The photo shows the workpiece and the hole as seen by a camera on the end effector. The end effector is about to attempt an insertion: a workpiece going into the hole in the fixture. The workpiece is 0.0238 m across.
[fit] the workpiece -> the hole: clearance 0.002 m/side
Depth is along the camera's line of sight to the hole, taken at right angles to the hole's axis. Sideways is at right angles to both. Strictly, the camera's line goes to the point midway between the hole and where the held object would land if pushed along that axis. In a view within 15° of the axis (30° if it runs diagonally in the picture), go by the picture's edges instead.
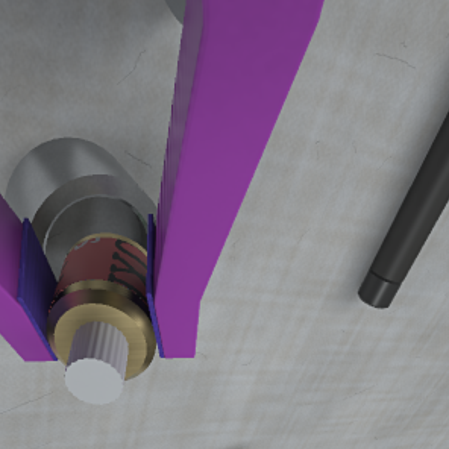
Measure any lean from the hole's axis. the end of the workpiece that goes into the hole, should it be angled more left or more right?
left
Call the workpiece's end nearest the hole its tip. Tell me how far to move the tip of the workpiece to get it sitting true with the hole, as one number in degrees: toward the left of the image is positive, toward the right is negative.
23°
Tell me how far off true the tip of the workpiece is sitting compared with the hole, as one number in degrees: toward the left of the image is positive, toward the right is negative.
-23°
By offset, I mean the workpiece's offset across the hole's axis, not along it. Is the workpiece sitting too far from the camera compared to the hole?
No
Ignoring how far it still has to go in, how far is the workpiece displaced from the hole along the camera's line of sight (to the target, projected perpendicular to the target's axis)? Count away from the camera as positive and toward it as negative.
-1.3 mm
